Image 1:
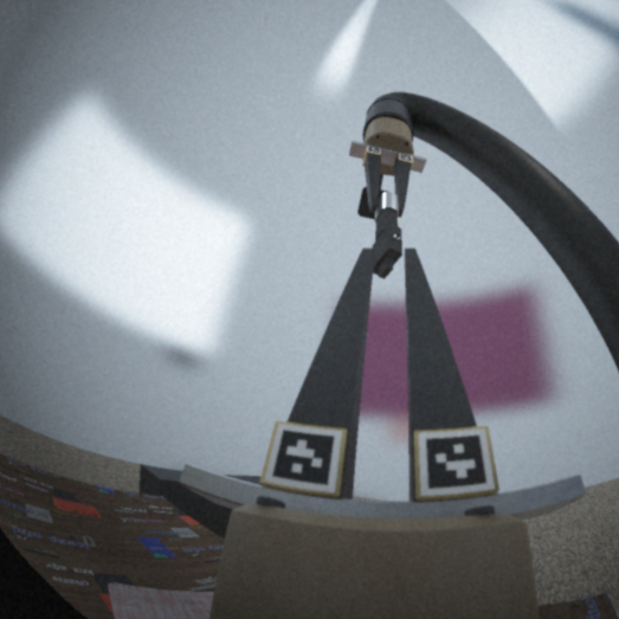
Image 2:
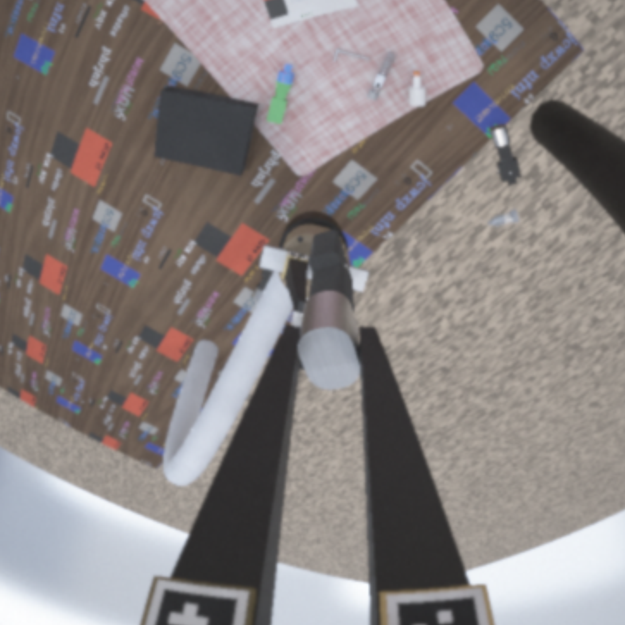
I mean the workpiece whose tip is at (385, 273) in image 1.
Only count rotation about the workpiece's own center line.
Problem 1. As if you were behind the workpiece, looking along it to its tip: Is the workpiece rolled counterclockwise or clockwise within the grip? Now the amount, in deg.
16° counterclockwise
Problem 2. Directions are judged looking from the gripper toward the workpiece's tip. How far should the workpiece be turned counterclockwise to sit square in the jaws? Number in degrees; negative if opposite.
-16
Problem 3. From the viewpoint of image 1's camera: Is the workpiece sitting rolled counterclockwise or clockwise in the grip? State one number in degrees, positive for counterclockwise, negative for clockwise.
-16
